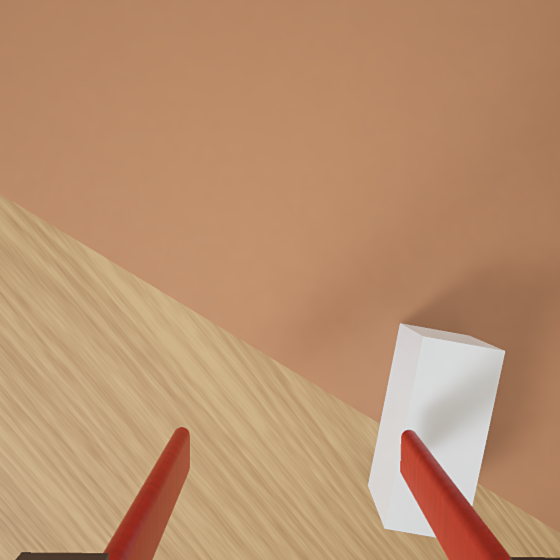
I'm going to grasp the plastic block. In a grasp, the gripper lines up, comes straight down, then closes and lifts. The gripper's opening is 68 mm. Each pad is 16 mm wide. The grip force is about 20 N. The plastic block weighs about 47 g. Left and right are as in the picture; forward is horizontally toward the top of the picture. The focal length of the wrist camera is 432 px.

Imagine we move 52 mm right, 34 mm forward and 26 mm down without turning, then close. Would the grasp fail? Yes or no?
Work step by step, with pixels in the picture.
Open fingertips: (340, 330) and (518, 332)
Their height above the table: 7 mm
Way in: clear.
The fingers overlap it by 21 mm from their tips.
Width at the pads: 28 mm
Once gripped, the pads press on it head-on.
Weight: about 47 g
Center of mass: (429, 424), 32 mm horizontally from the middle of where it's gripped
The pads can hold that.
Answer: No
